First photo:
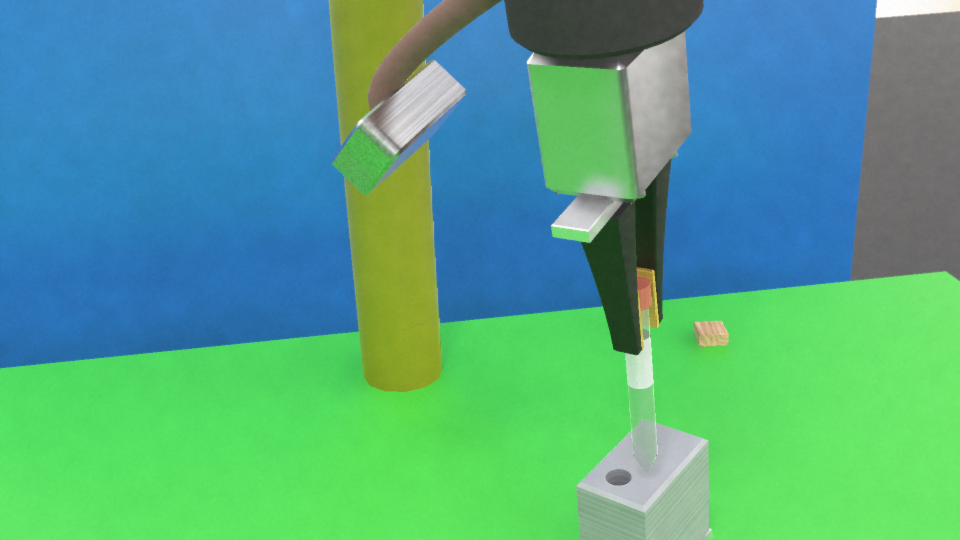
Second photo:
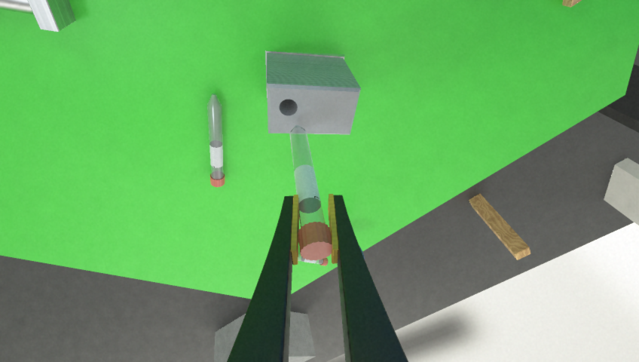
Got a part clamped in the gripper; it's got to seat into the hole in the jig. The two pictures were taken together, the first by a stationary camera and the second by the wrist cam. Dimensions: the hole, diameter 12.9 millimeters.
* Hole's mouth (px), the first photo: (618, 477)
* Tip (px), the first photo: (646, 470)
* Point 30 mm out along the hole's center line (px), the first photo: (615, 428)
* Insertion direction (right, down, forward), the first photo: [0.11, 0.88, 0.46]
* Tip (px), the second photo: (297, 126)
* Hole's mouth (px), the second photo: (288, 107)
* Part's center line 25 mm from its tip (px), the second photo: (300, 146)
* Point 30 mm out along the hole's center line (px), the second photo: (291, 131)
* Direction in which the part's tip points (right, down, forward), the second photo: [-0.15, -0.68, 0.72]
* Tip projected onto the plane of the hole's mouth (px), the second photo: (296, 123)
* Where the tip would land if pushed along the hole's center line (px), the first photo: (646, 478)
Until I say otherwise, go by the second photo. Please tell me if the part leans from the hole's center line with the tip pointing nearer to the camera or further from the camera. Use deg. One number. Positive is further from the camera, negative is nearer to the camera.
1
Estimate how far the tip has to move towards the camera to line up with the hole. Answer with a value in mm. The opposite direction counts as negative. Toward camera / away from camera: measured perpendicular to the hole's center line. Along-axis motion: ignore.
13.2
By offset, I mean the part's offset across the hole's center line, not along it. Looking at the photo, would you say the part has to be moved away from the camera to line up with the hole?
No
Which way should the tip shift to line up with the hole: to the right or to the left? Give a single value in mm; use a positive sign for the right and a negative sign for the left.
-4.3
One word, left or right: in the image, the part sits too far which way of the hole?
right
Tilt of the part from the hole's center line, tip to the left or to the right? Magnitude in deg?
0°
